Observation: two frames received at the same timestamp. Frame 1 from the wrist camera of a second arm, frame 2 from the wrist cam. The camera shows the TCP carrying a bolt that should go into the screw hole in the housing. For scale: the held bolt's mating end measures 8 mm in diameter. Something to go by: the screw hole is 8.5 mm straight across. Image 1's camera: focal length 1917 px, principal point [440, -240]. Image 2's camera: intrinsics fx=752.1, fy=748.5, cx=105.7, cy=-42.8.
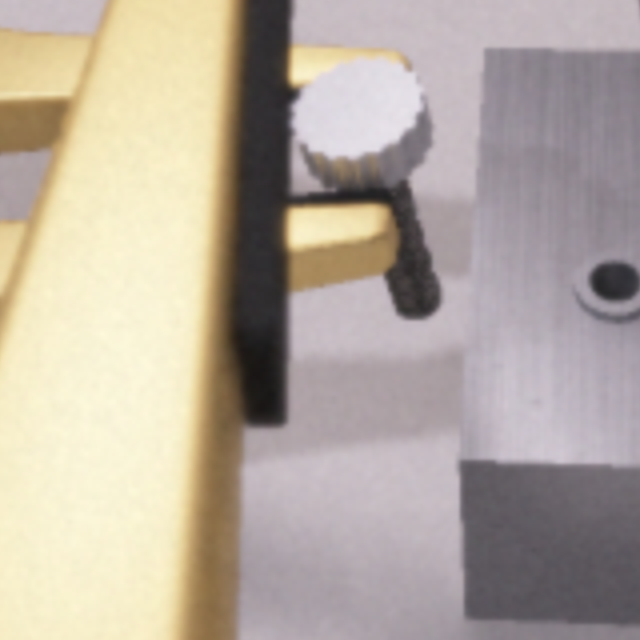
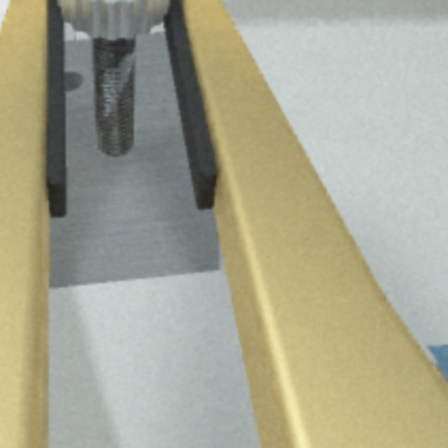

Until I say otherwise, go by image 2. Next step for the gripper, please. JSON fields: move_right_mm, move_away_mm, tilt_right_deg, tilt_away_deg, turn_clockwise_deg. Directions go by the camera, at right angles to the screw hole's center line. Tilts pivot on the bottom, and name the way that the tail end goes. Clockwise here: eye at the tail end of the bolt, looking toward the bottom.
{"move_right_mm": -9.1, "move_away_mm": 30.6, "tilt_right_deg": -3, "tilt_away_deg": 9, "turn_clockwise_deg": 0}
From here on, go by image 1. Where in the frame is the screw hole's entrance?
[615, 281]
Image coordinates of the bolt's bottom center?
[418, 301]
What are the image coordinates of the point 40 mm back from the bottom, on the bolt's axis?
[362, 124]
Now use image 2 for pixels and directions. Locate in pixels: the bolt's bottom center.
[114, 143]
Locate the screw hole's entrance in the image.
[66, 81]
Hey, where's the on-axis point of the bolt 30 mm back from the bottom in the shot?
[113, 30]
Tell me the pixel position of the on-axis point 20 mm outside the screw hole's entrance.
[58, 9]
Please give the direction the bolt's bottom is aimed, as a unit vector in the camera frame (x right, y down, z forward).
[0.01, 0.82, 0.57]
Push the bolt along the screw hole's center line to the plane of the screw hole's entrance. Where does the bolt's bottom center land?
[116, 163]
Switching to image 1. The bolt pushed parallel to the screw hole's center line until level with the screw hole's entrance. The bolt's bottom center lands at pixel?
[420, 323]
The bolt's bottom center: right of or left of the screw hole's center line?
Left
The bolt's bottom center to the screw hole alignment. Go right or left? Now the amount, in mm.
Right, 30.8 mm
